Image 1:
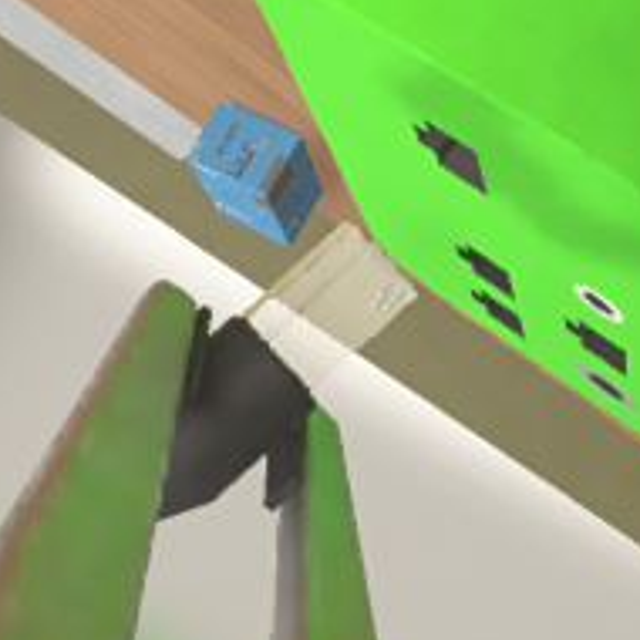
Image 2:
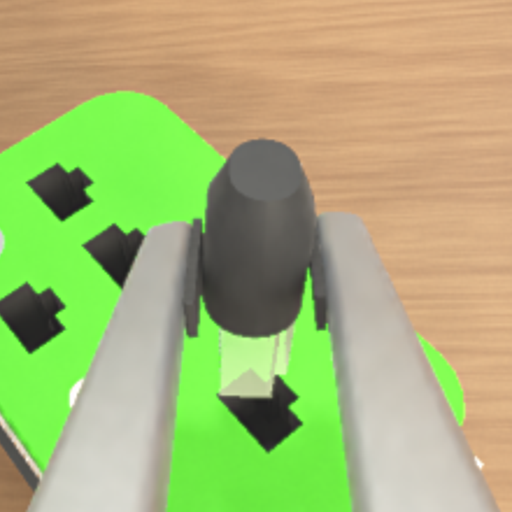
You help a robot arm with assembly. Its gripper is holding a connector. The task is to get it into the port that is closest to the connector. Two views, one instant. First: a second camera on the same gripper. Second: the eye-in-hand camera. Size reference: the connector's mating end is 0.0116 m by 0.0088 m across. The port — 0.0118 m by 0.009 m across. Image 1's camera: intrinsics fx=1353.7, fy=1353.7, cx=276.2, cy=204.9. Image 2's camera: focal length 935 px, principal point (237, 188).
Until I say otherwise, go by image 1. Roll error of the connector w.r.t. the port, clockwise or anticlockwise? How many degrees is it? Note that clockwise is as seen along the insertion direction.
38° clockwise
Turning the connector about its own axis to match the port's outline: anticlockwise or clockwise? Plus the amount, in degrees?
38° anticlockwise
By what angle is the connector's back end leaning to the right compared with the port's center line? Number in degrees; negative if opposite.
-9
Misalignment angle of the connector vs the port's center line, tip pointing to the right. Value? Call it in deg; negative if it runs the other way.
9
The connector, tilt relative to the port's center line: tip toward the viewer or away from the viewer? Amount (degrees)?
3° toward
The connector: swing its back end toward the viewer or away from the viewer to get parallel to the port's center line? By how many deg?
3° toward
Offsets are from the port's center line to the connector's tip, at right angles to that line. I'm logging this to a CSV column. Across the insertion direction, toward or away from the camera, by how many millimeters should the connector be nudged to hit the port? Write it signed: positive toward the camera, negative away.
1
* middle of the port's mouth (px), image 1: (456, 159)
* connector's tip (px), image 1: (384, 261)
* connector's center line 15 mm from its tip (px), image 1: (278, 357)
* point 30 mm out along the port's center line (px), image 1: (278, 381)
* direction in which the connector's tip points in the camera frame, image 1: [0.74, -0.66, 0.08]
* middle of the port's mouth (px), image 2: (259, 409)
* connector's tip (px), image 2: (244, 359)
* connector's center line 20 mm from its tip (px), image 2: (254, 263)
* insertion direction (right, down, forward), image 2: [0.07, 0.61, 0.79]
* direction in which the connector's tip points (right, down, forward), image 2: [-0.06, 0.69, 0.72]
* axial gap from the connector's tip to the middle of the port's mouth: 13 mm
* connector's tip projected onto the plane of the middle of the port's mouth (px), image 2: (250, 402)
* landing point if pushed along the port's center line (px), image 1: (460, 166)
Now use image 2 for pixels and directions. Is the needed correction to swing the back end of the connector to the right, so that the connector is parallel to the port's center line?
no
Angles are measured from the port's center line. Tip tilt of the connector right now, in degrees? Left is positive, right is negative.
+8°
